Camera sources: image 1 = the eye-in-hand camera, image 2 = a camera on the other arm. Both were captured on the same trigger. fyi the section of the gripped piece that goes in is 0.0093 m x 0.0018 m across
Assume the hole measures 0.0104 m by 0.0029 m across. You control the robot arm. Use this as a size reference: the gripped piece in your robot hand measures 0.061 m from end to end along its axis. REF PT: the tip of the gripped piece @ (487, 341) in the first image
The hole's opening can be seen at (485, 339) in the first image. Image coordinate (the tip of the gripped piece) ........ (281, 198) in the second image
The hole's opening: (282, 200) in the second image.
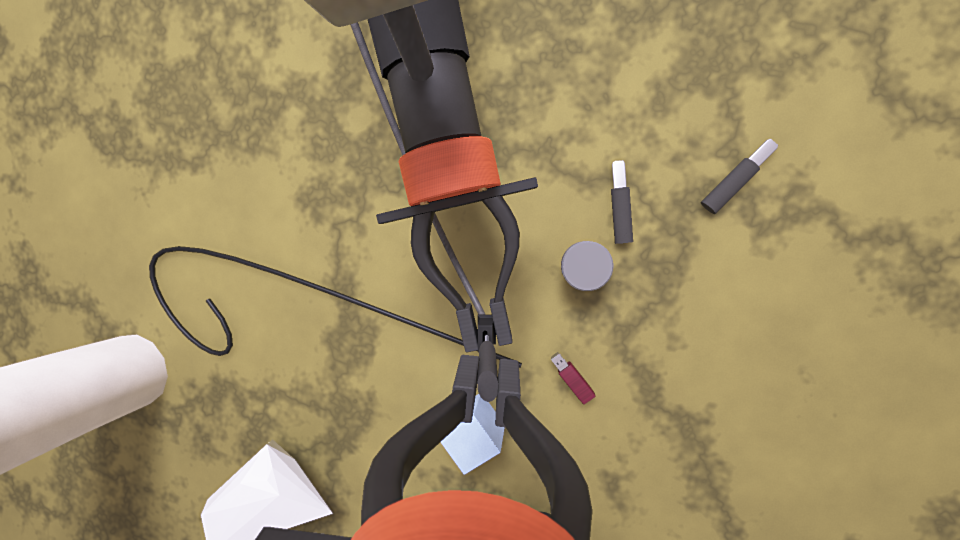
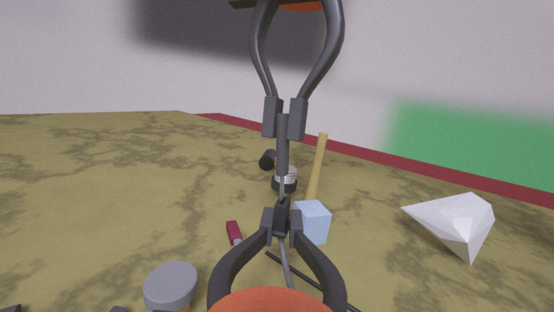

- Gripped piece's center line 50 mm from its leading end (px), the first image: (487, 375)
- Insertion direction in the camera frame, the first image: [0.06, -0.09, 0.99]
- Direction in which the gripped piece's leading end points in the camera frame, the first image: [0.01, -0.11, 0.99]
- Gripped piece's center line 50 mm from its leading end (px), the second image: (283, 130)
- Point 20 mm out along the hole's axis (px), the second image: (284, 175)
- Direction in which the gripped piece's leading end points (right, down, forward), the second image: [-0.01, 0.97, 0.26]
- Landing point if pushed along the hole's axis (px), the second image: (281, 199)
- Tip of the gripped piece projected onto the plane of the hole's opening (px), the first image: (487, 341)
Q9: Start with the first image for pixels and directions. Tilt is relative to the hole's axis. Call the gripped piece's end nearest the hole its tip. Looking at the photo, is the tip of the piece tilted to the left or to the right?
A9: To the left.
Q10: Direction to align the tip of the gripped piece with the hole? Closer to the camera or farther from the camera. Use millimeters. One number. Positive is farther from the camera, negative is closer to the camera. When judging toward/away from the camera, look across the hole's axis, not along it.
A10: -1
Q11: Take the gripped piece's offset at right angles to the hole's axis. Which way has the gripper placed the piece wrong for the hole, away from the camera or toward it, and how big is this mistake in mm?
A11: Away from the camera, 1 mm.
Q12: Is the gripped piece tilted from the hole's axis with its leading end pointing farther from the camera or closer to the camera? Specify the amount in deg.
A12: Closer, 1 deg
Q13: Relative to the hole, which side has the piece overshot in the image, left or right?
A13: Right
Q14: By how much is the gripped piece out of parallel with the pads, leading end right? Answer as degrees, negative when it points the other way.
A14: -2
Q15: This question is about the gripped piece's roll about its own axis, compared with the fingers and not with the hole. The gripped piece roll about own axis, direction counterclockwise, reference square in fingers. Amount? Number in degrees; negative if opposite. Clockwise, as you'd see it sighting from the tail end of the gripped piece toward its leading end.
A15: 9
